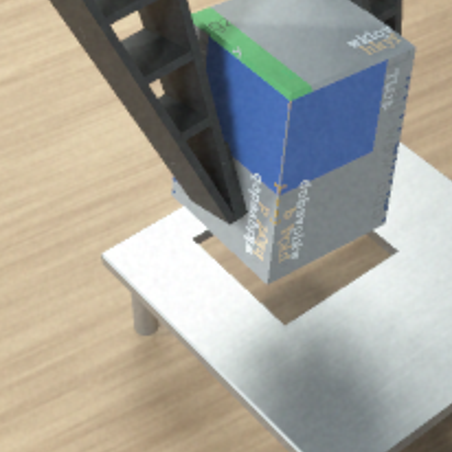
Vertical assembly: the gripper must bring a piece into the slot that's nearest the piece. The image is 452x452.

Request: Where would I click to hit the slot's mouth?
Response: (294, 245)
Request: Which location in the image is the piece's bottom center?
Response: (277, 212)
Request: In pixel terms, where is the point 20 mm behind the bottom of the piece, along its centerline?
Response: (288, 127)
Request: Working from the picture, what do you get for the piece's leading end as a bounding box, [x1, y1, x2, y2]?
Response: [176, 148, 379, 283]
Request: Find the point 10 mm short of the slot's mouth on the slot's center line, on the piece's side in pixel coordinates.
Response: (294, 208)
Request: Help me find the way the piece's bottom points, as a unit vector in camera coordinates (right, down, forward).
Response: [-0.10, 0.85, 0.52]
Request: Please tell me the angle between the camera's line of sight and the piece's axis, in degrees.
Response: 49
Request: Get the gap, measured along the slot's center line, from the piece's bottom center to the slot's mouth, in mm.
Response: 19.1
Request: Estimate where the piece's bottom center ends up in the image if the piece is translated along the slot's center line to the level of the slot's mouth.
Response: (279, 283)
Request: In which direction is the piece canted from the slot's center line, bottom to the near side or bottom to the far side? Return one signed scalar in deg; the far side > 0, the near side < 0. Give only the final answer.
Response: -4
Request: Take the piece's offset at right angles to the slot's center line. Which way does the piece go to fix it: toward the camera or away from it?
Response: Away from the camera, 10.0 mm.
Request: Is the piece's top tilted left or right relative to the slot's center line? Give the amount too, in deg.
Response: 6° right
